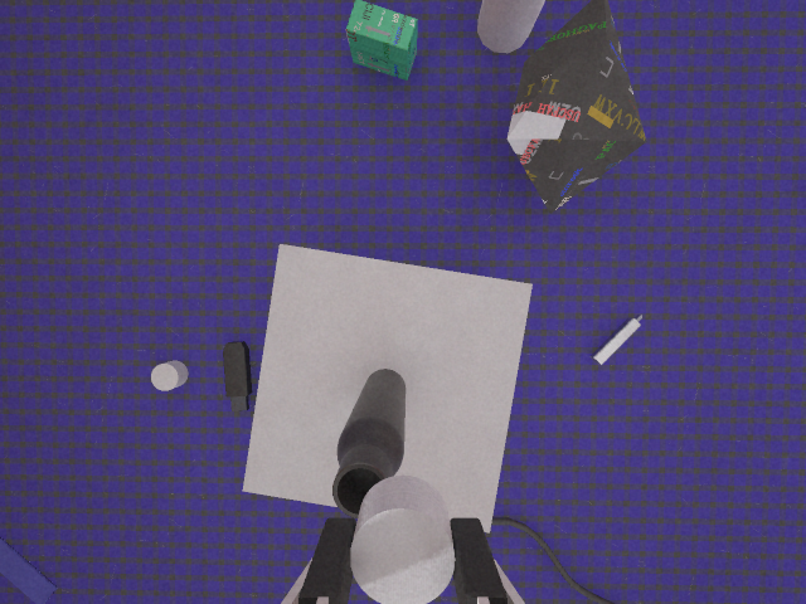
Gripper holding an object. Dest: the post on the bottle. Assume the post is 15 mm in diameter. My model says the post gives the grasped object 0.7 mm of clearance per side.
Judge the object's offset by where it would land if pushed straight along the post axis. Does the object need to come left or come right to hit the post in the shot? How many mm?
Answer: Left, 11 mm
